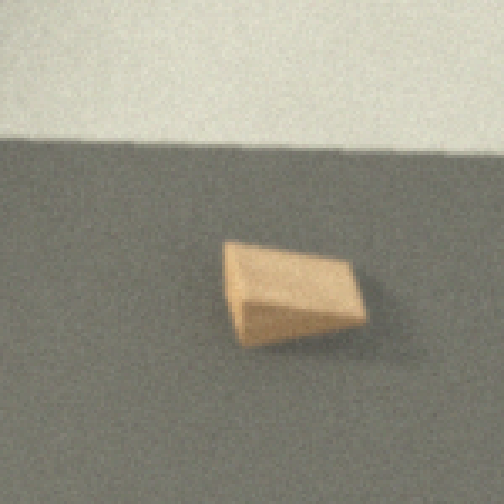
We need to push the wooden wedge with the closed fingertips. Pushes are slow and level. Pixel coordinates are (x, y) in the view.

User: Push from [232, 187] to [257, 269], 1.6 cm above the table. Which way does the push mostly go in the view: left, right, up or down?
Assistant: down

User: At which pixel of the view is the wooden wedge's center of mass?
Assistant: [280, 294]

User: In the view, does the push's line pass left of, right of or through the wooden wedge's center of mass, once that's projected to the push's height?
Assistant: Left of it

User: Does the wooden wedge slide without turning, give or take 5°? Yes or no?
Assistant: No
